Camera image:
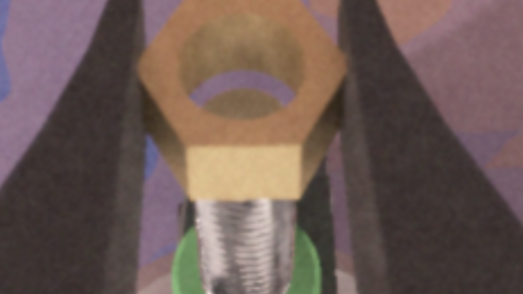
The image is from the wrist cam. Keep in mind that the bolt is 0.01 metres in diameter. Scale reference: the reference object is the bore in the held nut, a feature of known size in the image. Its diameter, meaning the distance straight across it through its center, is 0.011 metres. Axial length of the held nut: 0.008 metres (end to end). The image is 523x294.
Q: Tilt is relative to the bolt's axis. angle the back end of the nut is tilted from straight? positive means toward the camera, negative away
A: -4.0°
